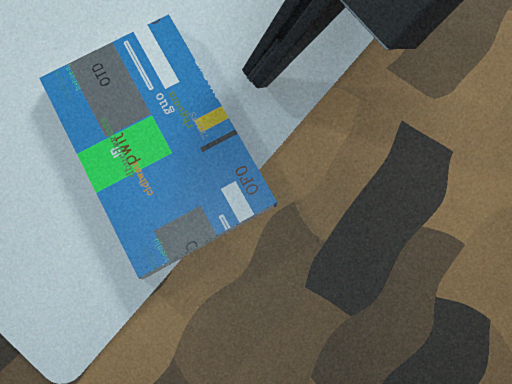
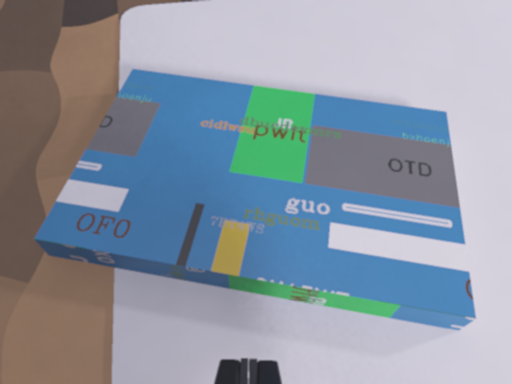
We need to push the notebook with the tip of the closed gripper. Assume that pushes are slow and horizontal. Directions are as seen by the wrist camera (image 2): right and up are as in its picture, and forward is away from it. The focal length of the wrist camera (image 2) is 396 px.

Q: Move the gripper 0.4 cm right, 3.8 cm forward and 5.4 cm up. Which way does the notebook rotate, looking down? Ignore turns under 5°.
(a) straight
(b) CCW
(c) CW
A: a
